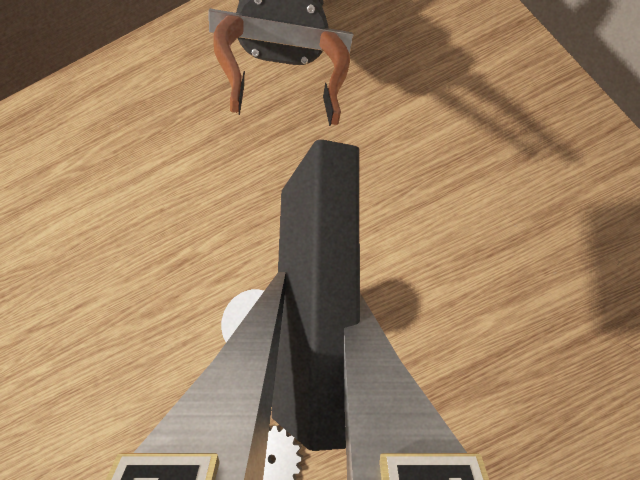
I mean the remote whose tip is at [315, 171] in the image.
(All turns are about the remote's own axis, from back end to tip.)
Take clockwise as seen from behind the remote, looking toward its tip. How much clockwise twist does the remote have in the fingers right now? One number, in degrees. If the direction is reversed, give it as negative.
20

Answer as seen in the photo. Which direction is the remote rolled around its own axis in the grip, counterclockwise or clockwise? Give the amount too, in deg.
20° clockwise
